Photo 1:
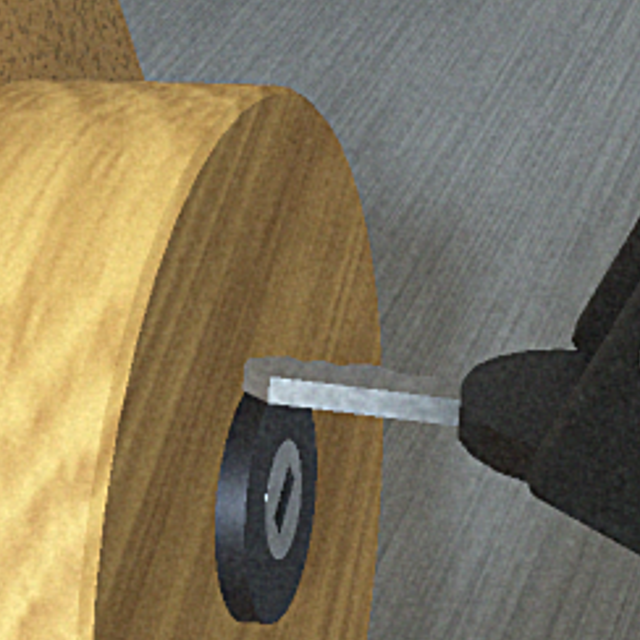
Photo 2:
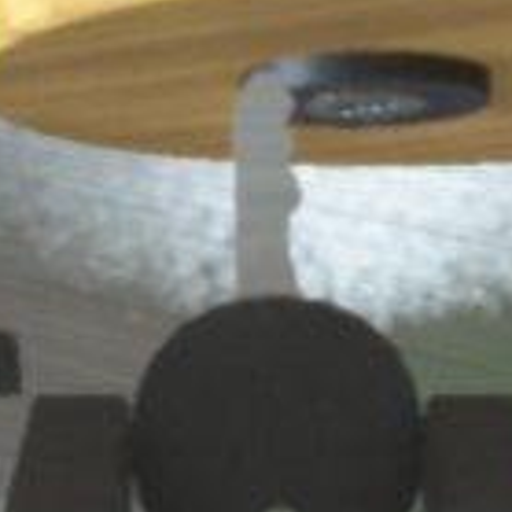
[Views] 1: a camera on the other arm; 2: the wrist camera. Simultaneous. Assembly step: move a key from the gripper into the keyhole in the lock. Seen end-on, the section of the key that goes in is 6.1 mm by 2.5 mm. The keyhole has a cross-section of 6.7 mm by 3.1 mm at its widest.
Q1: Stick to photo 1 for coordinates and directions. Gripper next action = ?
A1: Tilt the key's tail end 4 degrees toward the top of the picture and 3 degrees nearer to the camera, pivoting on its tip. Roll it 31 degrees anticlockwise, as seen from its tail end. Move the key 11.8 mm toward the bottom of the picture and 16.1 mm further from the camera. Then slide it straight in.
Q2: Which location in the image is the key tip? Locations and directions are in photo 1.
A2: (246, 374)
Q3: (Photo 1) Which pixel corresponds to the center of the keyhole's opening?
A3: (284, 498)
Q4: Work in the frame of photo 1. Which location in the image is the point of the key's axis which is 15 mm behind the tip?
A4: (408, 393)
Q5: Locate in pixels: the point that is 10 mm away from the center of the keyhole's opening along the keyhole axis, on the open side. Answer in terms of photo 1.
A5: (380, 503)
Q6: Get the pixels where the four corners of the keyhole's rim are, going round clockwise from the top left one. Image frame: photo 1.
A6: (288, 463), (294, 480), (279, 535), (273, 518)
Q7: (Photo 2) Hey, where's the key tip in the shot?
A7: (264, 73)
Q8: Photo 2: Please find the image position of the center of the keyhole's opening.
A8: (365, 105)
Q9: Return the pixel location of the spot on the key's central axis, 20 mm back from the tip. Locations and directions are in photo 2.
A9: (272, 297)
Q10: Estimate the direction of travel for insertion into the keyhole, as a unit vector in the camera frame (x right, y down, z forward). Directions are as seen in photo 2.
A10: [-0.01, -0.99, 0.15]
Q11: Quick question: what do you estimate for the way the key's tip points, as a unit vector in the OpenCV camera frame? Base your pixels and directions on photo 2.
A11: [-0.03, -1.00, 0.06]
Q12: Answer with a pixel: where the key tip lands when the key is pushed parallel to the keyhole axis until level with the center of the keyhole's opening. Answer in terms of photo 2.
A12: (264, 70)
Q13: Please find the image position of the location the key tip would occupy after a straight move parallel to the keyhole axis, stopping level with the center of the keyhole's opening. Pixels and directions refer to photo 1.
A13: (243, 374)
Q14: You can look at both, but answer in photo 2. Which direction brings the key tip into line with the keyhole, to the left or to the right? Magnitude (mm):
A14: 9.4 mm right
